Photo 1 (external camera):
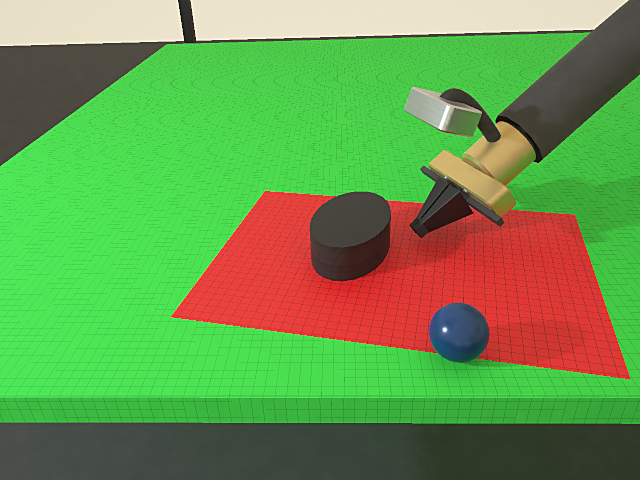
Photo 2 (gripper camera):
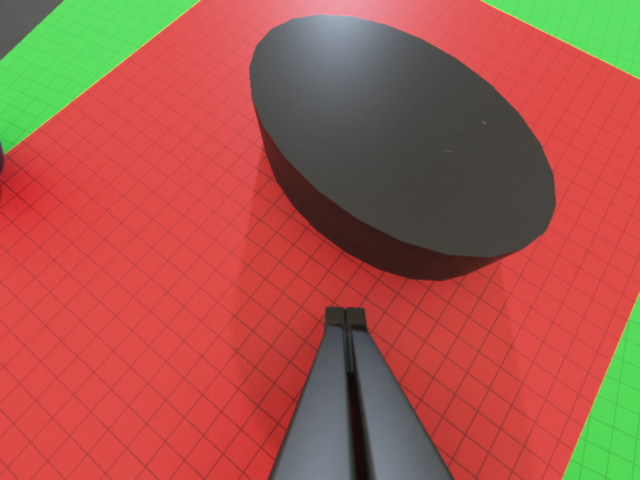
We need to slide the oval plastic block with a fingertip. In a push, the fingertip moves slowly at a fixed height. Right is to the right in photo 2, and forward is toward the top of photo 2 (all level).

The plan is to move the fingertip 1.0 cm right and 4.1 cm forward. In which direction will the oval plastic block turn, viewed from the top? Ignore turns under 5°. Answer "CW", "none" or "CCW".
none

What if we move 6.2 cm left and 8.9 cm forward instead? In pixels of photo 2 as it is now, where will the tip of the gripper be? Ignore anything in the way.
(196, 109)

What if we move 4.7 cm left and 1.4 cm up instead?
(193, 316)
